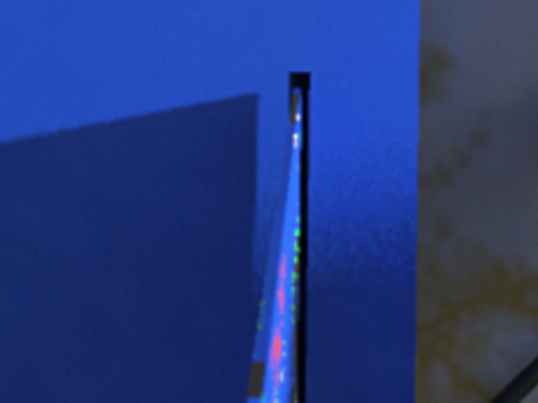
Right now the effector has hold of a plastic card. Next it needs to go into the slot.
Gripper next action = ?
It's lined up and straight, so push it straight in.
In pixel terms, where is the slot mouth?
[296, 276]
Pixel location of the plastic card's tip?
[294, 290]
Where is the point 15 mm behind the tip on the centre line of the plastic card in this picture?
[290, 339]
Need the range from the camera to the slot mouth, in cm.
15.8 cm
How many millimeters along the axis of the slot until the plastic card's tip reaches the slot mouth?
3.2 mm
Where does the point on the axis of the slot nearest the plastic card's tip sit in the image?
[296, 285]
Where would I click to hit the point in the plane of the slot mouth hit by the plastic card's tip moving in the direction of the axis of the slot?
[295, 281]
